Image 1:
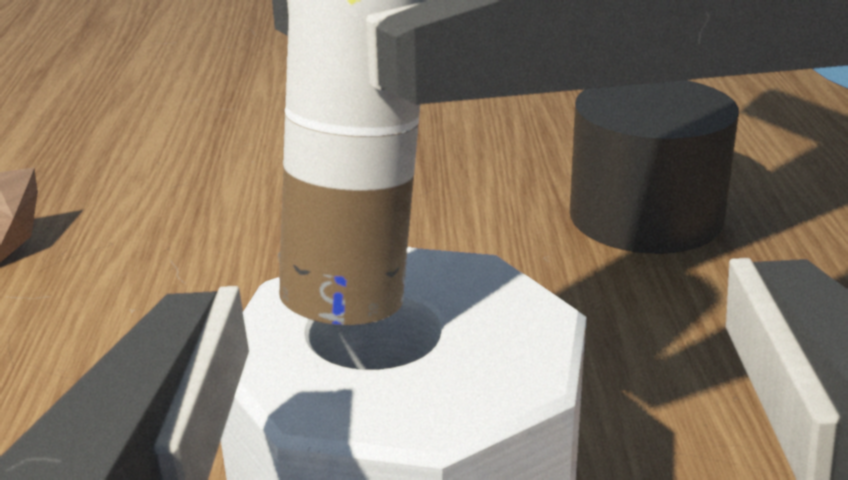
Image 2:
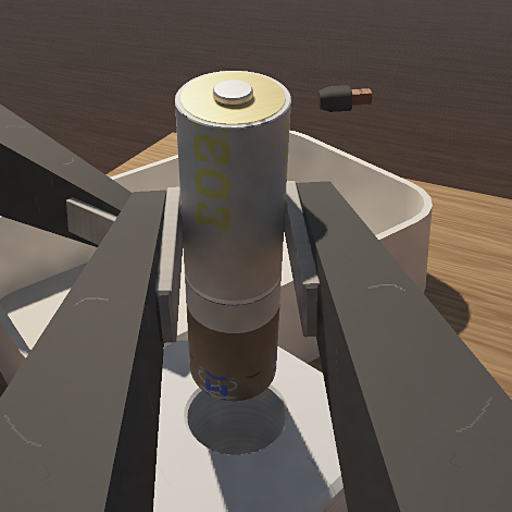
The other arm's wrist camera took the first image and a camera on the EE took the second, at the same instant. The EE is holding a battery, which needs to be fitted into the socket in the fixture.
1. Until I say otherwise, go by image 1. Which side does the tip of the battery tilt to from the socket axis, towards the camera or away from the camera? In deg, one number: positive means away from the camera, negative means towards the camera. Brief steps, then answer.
If it were straight, the battery would be seen about 57° from end-on
It's seen about 64° from end-on
Its tail end leans 64 - 57 = 7° away from the camera, so its tip points towards the camera
Answer: -7
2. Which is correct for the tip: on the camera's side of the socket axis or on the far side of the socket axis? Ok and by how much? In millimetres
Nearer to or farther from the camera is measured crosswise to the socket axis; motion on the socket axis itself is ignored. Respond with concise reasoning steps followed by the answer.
Image 1: tip at x=341, y=298, socket at x=375, y=327
Image 2: tip at x=232, y=365, socket at x=236, y=412
Let g be the gap along the axis, d the offset away from image 1's camera, and s the offset to the right in image 1
s ≈ -4.8 mm
In image 1 it looks 4.6 mm out along the axis: 0.83 g + 0.56 d + 0.01 s = 4.6
In image 2 it looks 0.0 mm across the axis (right is positive): 0.86 d - 0.51 s = 0.0
Solving: g = 7.5 mm, d = -2.8 mm
Answer: Camera's side, 2.8 mm
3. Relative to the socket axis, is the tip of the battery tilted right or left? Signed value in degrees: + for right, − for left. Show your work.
Tip at x=341, y=298
30 mm back along its center line: x=353, y=100
If it were straight, that would be at x=327, y=109
The difference has a component of 26.6 px right
At about 7.42 px/mm, that's 26.6 / 7.42 = 3.6 mm
Its tail end leans asin(3.6 / 30) = 7° that way, so its tip points left
Answer: -7
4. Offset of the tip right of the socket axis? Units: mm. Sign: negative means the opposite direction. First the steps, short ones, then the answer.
Tip at x=341, y=298, socket at x=375, y=327
Gap along the axis ≈ 7.6 mm
Pushed straight in, it lands at x=344, y=340
Its miss has a component of 31.8 px left
Scale that way ≈ 6.58 px/mm
Offset = 31.8 / 6.58 = 4.8 mm
Answer: -4.8
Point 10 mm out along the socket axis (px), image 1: x=372, y=272
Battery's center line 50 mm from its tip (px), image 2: x=232, y=173
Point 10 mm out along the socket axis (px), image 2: x=233, y=375
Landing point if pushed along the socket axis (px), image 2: x=234, y=392
